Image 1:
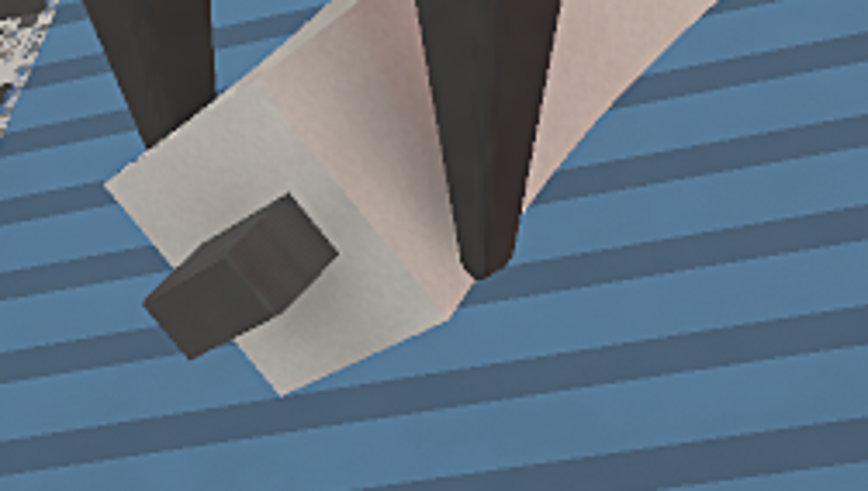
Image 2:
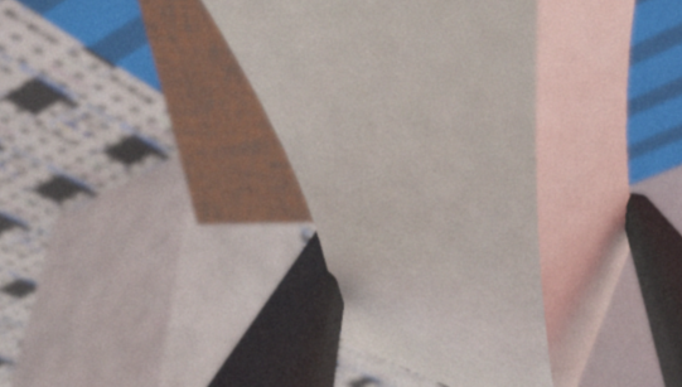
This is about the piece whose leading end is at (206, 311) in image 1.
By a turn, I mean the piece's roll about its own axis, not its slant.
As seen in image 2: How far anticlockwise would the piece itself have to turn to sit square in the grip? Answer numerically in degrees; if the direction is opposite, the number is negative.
+27

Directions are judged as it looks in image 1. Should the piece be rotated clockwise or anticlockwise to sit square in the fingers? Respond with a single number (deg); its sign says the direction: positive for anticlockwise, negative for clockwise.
-27

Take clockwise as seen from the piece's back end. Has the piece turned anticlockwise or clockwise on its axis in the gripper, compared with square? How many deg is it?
27° clockwise
